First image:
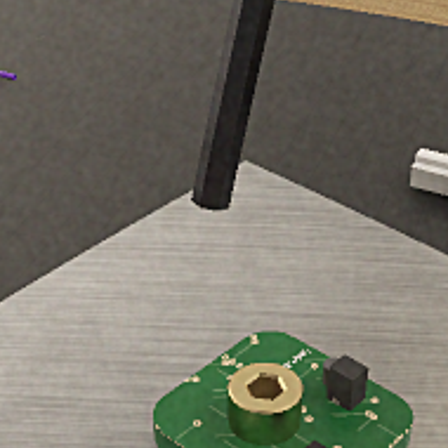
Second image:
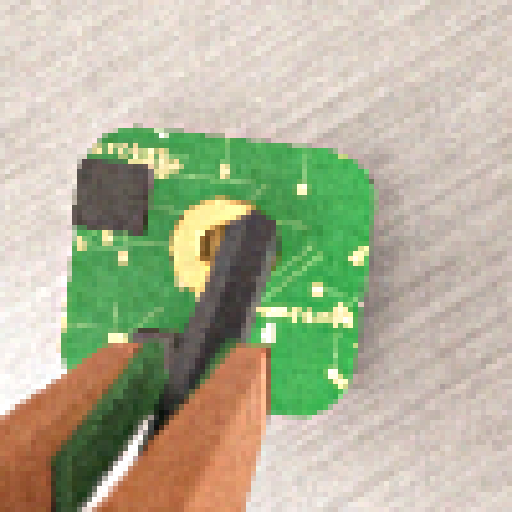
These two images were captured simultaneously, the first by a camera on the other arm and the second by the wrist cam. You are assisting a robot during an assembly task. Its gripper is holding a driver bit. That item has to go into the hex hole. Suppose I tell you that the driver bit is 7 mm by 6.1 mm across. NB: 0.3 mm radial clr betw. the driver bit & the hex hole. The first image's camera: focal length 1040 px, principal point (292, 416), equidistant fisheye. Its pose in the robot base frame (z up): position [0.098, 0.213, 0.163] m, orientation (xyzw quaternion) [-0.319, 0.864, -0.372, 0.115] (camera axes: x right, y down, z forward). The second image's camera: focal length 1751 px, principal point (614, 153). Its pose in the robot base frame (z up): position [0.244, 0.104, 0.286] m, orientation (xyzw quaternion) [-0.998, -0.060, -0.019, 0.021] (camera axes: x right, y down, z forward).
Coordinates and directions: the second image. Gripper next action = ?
Tilt the driver bit's back end 22° toward the top of the picture, pivoting on its leading end. Twist it 6° clockwise, as seen from its back end. Shift the driver bit 11.5 mm to the left and 2.5 mm toward the bottom of the picture. Then slide it straight in.
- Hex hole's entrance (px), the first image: (265, 386)
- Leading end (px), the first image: (209, 206)
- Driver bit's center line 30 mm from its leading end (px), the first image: (244, 44)
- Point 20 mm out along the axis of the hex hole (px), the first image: (267, 307)
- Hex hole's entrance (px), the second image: (220, 248)
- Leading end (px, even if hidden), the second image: (254, 233)
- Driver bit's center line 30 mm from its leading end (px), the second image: (217, 335)
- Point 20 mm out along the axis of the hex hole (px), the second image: (194, 250)
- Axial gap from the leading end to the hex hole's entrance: 39.8 mm
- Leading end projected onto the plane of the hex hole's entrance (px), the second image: (298, 231)
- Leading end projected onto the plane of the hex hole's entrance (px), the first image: (212, 370)
